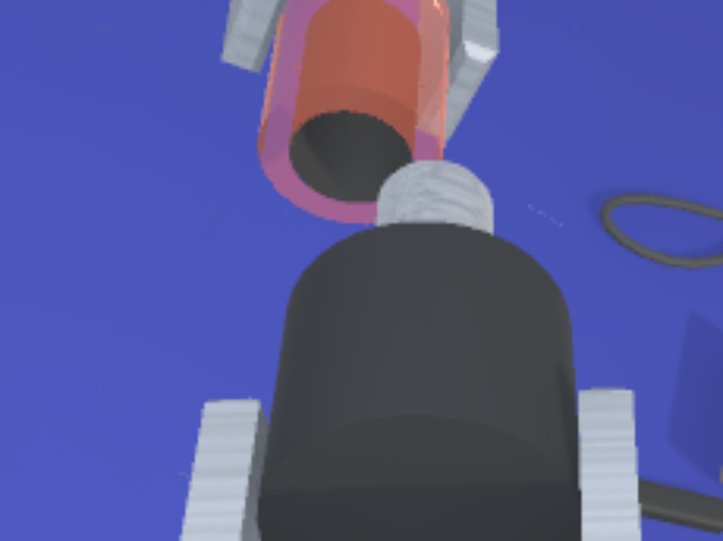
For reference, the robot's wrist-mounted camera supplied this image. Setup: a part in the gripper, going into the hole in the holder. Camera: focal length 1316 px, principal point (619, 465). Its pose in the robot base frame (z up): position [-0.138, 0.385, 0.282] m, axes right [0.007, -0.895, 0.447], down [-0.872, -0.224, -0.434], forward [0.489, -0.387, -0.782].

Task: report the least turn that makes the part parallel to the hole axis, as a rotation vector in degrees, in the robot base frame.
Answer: [0, -7, 2]

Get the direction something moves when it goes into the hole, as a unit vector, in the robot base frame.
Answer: [0.99, 0.00, -0.10]

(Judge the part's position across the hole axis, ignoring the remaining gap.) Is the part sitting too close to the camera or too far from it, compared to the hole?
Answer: Too close

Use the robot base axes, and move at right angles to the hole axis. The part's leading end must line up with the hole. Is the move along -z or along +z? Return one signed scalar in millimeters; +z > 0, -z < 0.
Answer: -8

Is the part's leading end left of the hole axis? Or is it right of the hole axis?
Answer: Right

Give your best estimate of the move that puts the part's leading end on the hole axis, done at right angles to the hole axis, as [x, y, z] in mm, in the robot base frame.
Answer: [-0.9, 8.2, -8.4]

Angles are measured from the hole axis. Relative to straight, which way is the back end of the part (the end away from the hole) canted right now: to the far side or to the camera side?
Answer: Camera side

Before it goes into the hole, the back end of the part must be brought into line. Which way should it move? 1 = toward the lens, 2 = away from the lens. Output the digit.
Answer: 2
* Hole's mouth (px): (351, 158)
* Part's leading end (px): (435, 205)
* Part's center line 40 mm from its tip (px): (425, 468)
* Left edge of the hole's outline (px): (288, 151)
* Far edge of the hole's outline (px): (349, 202)
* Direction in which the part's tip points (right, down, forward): [-0.07, -0.74, 0.67]

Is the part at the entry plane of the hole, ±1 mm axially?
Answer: No
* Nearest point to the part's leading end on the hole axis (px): (343, 232)
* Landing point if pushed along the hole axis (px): (439, 131)
